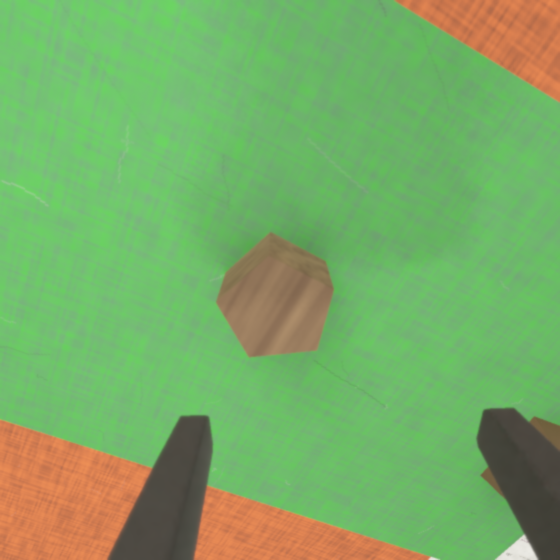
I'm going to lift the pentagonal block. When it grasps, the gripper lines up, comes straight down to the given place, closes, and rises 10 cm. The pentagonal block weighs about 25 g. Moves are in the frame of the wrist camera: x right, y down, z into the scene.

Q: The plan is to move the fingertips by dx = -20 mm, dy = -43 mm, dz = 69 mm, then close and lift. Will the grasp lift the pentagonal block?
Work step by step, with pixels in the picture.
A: Open fingertips: [193, 268] and [348, 264]
Their height above the table: 11 mm
Way in: clear.
The fingers overlap it by 19 mm from their tips.
Width at the pads: 45 mm
Once gripped, the pads press on it about 20° from head-on.
Weight: about 25 g
Center of mass: [277, 296], 12 mm horizontally from the middle of where it's gripped
The pads can hold that.
Answer: Yes
